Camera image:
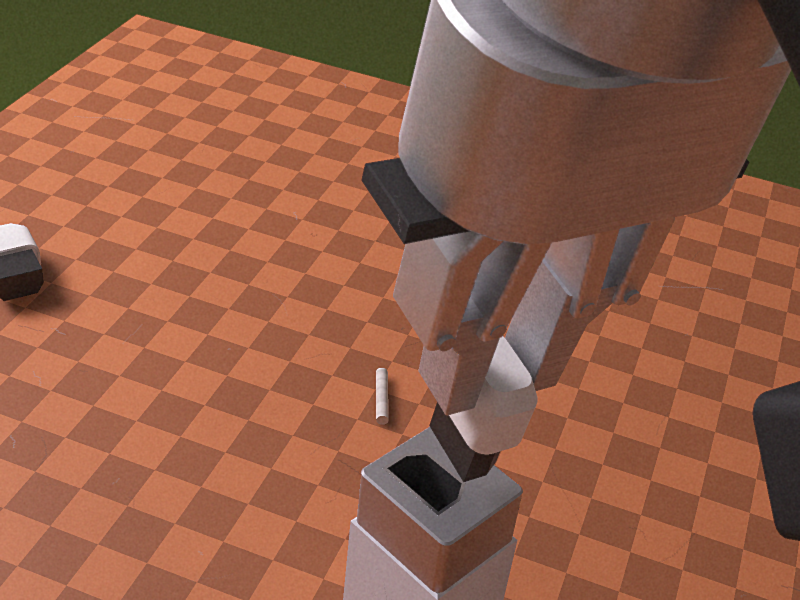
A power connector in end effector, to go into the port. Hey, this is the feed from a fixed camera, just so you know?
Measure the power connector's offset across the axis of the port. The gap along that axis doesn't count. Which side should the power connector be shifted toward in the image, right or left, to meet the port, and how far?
Left, 9.5 mm

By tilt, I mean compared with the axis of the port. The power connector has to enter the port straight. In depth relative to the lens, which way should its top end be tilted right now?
Away from the lens

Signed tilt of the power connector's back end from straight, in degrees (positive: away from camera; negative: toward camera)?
-5°

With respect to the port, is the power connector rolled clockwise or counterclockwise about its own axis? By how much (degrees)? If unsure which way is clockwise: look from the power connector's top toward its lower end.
16° clockwise
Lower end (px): (464, 448)
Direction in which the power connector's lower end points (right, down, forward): [-0.19, 0.70, 0.69]
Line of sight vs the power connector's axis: 40°
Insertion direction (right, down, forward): [-0.09, 0.78, 0.62]
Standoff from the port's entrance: 15.0 mm
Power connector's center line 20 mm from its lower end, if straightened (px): (473, 400)
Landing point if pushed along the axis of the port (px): (458, 482)
